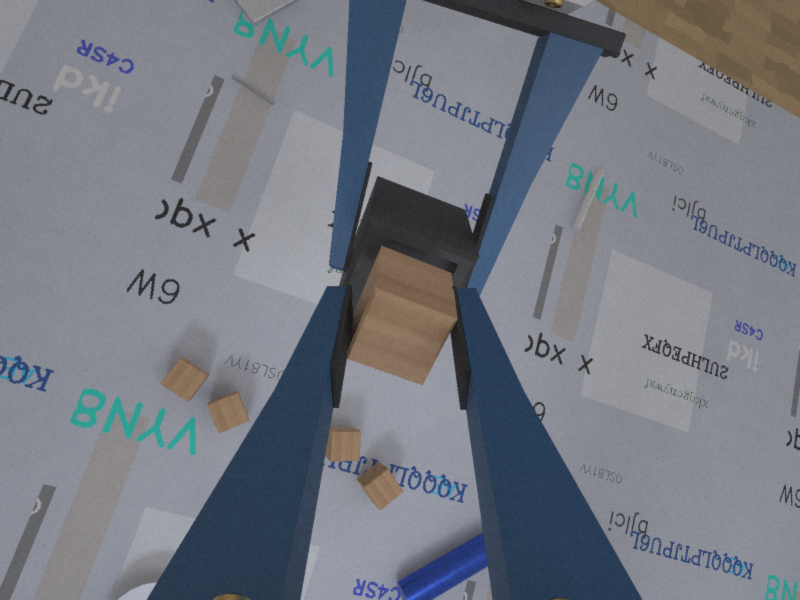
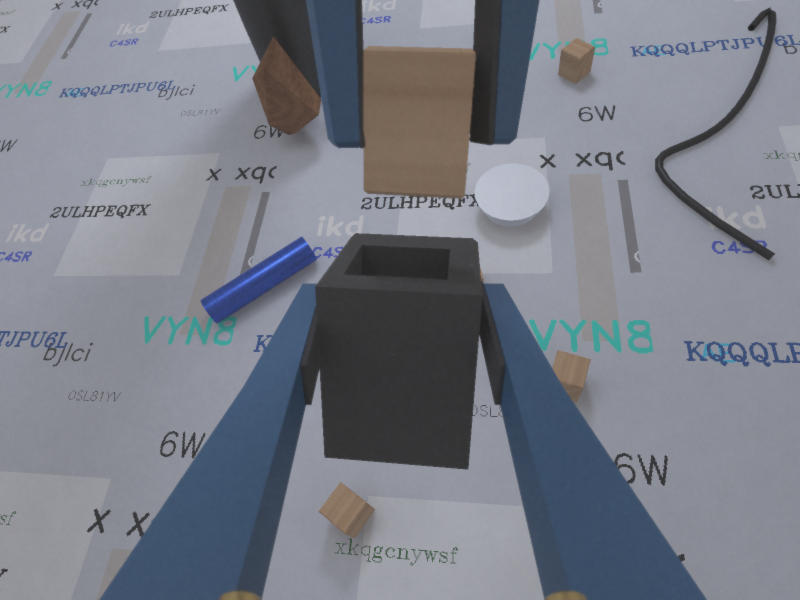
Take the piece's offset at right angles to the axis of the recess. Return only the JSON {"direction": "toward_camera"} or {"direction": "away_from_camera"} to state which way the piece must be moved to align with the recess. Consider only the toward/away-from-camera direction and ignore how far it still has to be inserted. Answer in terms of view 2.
{"direction": "away_from_camera"}
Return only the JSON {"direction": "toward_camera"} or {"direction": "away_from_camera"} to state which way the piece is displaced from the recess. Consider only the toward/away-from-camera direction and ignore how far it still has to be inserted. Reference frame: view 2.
{"direction": "toward_camera"}
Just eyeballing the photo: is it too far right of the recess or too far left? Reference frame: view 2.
It's too far right.
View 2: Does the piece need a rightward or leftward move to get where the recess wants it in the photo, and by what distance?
Leftward, 3.8 mm
